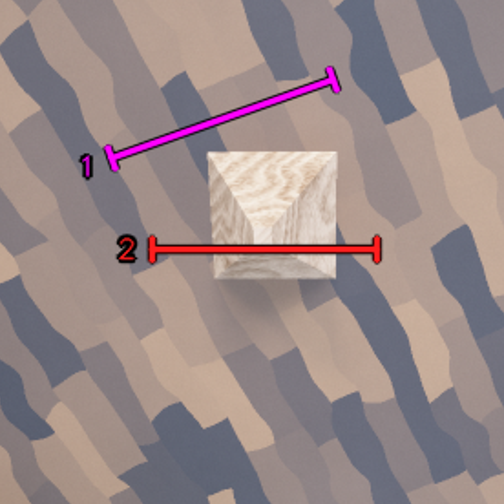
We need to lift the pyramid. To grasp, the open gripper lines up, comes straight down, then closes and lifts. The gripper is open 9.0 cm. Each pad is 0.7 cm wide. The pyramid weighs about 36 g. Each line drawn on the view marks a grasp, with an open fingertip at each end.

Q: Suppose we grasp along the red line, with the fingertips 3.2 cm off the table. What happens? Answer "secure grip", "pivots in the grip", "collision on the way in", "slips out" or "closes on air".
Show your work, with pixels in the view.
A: Open fingertips: (152, 249) and (376, 249)
Way in: clear.
The fingers overlap it by 1.7 cm from their tips.
Width at the pads: 2.4 cm
Once gripped, the pads press on it about 25° from head-on.
Weight: about 36 g
Center of mass: (270, 221), 0.8 cm horizontally from the middle of where it's gripped
The pads can hold that.
Answer: secure grip
